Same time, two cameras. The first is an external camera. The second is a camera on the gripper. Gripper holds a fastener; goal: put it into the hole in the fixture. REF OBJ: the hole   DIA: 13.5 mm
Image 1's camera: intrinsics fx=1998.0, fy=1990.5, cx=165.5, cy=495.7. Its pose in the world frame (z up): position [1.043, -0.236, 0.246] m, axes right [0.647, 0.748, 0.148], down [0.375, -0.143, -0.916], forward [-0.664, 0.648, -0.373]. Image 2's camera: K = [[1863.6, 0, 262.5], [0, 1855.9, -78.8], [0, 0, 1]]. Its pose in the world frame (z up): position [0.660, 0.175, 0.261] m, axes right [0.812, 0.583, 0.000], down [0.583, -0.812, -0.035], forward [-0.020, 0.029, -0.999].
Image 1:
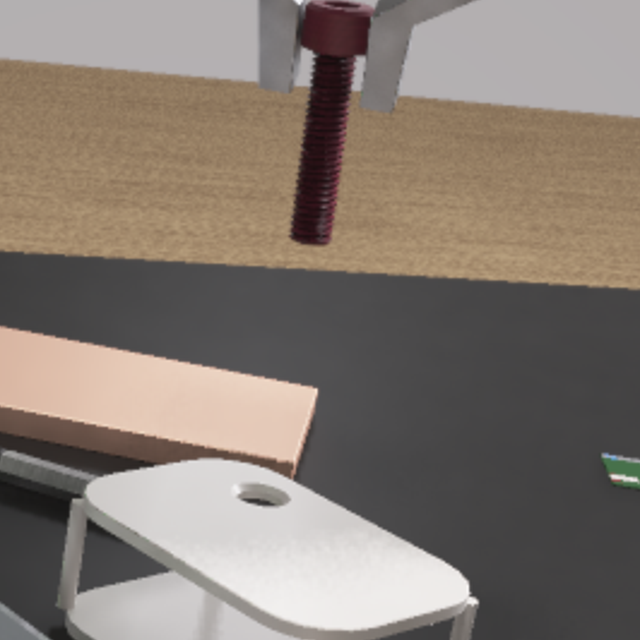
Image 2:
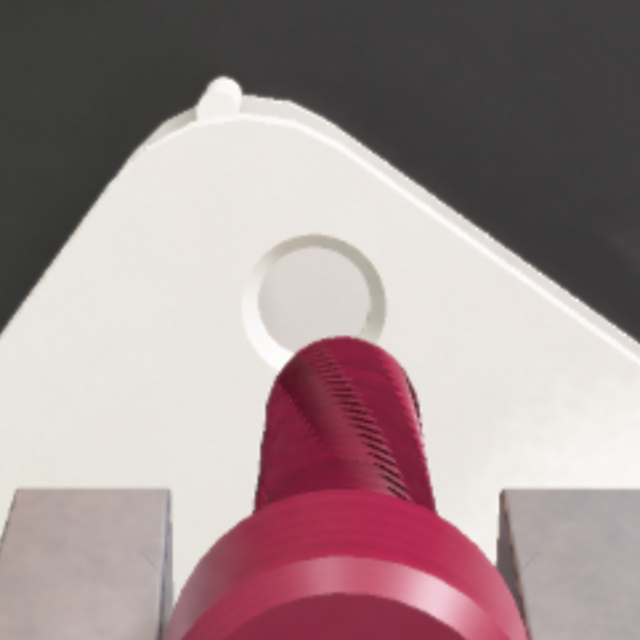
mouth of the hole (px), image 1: (260, 494)
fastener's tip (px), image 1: (309, 239)
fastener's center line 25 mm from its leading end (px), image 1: (322, 149)
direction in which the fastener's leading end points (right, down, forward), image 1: [-0.10, 0.91, 0.40]
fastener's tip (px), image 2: (342, 408)
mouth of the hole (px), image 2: (314, 306)
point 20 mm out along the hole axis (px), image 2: (319, 338)
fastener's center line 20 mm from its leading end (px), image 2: (343, 484)
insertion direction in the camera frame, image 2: [0.00, 0.04, 1.00]
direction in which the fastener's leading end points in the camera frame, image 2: [0.04, 0.00, 1.00]
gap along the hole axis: 73.7 mm
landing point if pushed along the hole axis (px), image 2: (316, 267)
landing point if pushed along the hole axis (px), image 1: (264, 489)
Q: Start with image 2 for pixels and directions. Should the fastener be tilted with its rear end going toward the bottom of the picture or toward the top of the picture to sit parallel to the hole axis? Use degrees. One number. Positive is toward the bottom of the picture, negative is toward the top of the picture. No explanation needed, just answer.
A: -2
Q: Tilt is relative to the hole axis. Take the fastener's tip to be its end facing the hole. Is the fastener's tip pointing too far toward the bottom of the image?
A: No
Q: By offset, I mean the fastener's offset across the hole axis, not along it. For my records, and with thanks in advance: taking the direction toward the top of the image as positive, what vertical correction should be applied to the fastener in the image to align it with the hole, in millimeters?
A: -4.7 mm
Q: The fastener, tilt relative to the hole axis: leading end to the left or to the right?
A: right
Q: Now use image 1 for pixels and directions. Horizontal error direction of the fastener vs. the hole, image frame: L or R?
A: R
